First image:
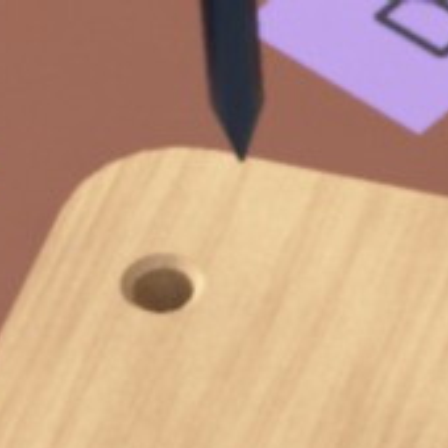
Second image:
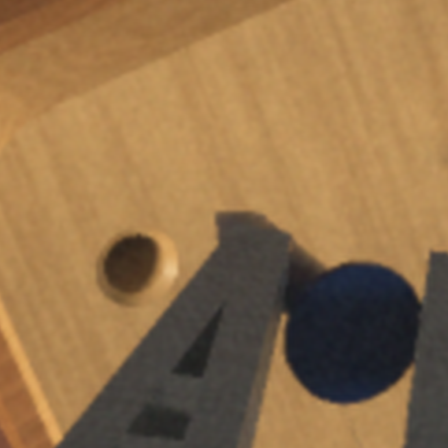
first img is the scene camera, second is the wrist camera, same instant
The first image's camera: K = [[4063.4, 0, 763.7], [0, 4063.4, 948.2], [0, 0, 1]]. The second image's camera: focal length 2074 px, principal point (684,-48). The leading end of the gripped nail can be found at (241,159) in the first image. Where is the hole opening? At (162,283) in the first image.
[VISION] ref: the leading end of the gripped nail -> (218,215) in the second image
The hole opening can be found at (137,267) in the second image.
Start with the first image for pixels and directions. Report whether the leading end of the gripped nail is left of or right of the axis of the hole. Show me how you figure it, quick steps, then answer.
Leading end at (241,159), hole at (162,283)
Gap along the axis ≈ 12.1 mm
Pushed straight in, it lands at (252,253)
Its miss has a component of 93.4 px right
Scale that way ≈ 10.69 px/mm
Offset = 93.4 / 10.69 = 8.7 mm
Answer: Right

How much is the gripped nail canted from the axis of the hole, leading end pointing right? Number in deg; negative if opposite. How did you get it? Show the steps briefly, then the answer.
Leading end at (241,159)
10 mm back along its center line: (234,80)
If it were straight, that would be at (232,78)
The difference has a component of 2.3 px right
At about 11.17 px/mm, that's 2.3 / 11.17 = 0.2 mm
Its rear end leans asin(0.2 / 10) = 1° that way, so its leading end points left
Answer: -1

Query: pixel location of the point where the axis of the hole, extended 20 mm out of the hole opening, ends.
(139,125)

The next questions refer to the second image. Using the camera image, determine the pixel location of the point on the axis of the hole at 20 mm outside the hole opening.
(196,335)

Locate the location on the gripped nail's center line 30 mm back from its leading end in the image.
(340,320)

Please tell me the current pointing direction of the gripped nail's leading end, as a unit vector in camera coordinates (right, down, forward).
[-0.51, -0.17, 0.84]

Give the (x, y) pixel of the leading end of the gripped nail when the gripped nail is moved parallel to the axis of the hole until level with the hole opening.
(182,180)

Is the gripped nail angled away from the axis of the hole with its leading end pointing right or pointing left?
Left

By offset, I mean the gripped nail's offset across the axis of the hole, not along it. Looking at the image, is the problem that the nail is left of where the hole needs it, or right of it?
It's right of it.

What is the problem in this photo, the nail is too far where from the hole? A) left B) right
B
